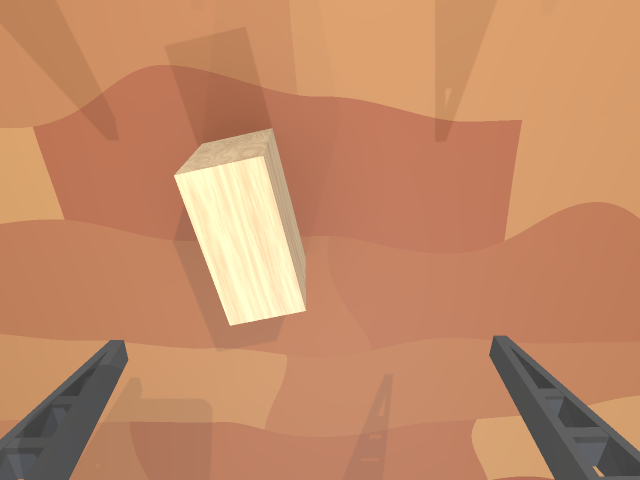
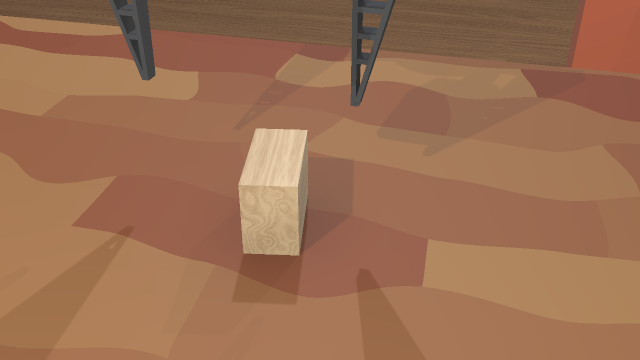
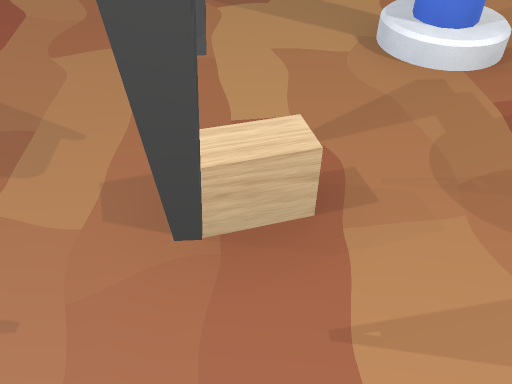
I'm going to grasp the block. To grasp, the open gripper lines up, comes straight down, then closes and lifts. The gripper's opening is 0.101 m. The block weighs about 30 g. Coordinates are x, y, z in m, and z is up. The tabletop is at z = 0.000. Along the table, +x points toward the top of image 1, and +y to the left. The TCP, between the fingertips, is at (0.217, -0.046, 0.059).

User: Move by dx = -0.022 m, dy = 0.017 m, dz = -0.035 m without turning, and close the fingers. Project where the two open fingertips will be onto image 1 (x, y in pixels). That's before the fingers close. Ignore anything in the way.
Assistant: (125, 333) and (398, 330)

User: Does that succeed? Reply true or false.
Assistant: false

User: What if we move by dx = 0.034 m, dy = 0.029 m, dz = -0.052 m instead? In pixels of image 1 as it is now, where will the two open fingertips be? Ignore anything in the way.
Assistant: (78, 174) and (370, 175)

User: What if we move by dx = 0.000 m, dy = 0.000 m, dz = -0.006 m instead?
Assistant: (134, 335) and (483, 332)
